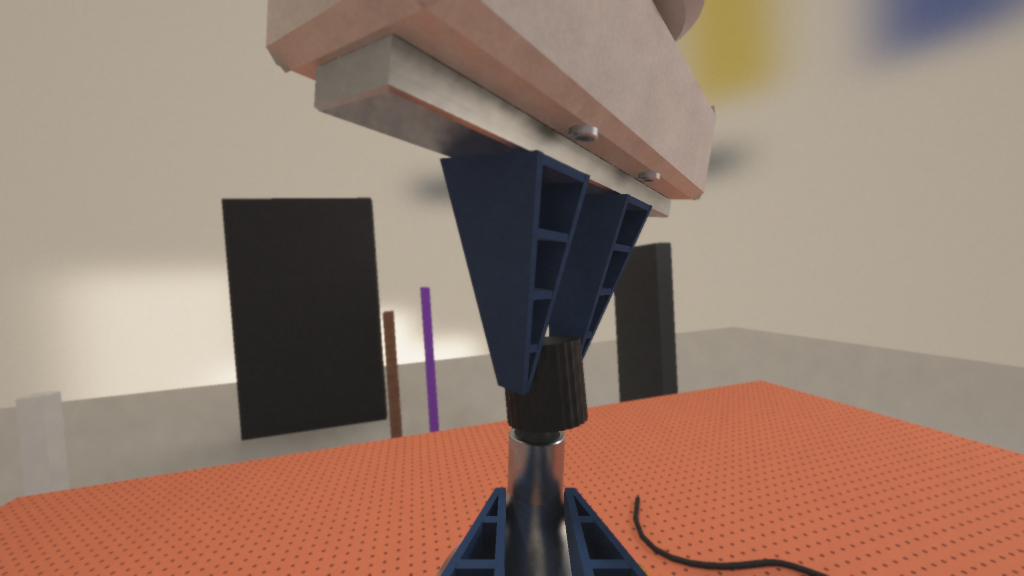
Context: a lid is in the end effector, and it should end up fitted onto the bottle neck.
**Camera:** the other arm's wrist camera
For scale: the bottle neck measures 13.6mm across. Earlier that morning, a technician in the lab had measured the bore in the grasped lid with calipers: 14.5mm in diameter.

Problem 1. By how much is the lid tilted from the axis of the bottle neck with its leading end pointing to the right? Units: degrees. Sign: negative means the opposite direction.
7
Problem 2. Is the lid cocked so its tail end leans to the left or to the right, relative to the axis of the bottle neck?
left
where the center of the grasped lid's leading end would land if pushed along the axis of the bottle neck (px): (546, 435)
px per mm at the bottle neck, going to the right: 4.1
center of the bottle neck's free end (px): (537, 432)
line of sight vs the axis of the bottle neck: 67°
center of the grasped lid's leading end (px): (547, 418)
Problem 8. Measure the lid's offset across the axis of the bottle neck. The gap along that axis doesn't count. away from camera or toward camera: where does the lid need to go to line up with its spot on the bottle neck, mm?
away from camera, 1.5 mm
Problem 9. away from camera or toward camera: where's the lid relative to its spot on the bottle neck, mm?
toward camera, 1.5 mm
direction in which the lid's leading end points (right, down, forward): [0.09, 1.00, -0.04]
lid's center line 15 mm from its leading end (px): (541, 355)
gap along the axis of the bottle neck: 4.1 mm
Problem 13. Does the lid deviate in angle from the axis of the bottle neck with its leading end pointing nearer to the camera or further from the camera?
nearer
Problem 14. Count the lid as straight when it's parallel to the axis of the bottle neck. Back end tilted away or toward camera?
away
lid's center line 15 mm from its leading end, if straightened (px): (549, 356)
